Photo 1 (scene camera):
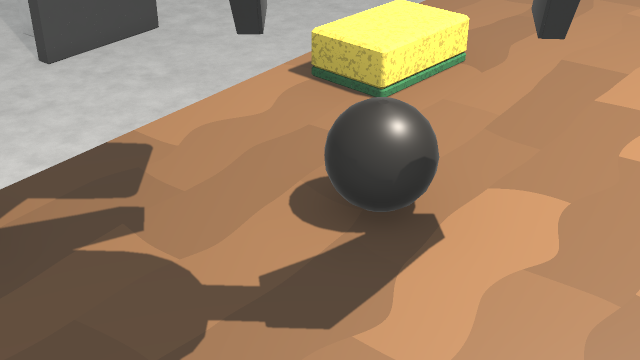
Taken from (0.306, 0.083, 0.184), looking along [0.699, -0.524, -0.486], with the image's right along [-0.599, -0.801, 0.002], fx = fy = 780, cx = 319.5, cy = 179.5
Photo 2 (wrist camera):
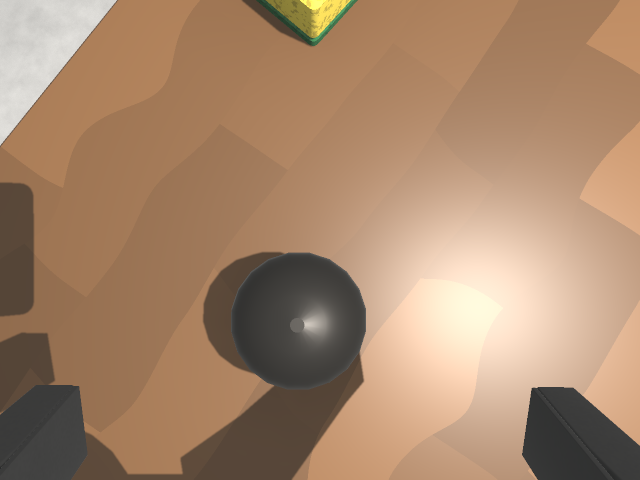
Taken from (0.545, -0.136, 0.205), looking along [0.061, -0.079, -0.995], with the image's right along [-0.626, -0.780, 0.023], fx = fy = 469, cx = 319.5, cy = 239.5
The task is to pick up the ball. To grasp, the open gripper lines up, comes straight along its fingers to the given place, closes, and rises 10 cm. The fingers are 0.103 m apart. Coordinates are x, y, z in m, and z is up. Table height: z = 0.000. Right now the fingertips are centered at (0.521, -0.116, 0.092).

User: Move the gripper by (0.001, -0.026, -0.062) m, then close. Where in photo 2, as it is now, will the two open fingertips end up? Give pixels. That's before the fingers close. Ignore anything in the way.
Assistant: (222, 324) and (501, 326)

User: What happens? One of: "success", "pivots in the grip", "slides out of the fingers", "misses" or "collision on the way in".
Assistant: success

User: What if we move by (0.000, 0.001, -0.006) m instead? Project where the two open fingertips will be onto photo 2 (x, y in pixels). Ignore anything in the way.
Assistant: (93, 415) and (511, 416)
